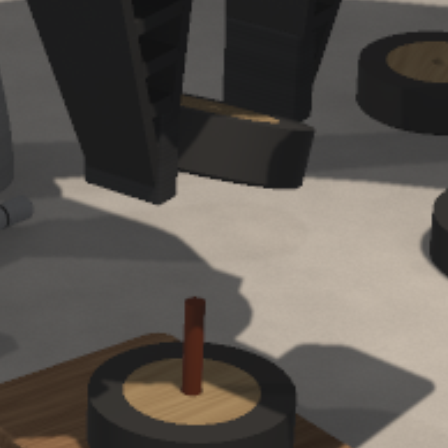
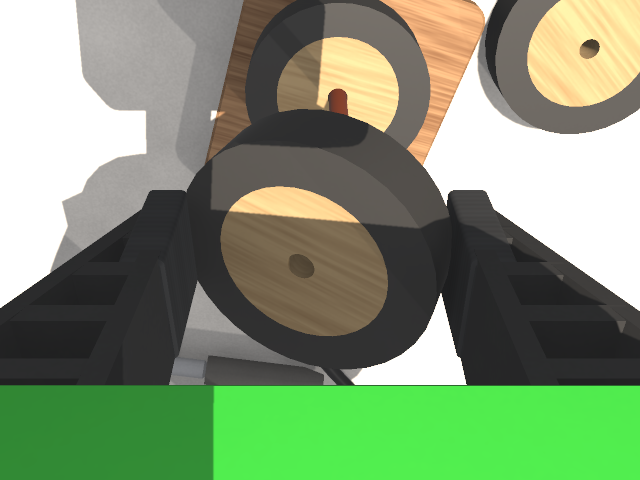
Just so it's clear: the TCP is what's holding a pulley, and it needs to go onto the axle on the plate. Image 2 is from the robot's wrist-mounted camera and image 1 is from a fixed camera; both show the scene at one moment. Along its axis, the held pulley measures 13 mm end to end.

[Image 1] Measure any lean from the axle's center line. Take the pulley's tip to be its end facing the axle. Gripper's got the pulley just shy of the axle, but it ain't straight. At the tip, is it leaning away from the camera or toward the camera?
Toward
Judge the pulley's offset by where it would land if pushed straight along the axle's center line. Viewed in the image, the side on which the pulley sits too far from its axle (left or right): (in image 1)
Left
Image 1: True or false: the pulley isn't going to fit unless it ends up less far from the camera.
True
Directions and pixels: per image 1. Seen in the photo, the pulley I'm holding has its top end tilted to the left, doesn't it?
No
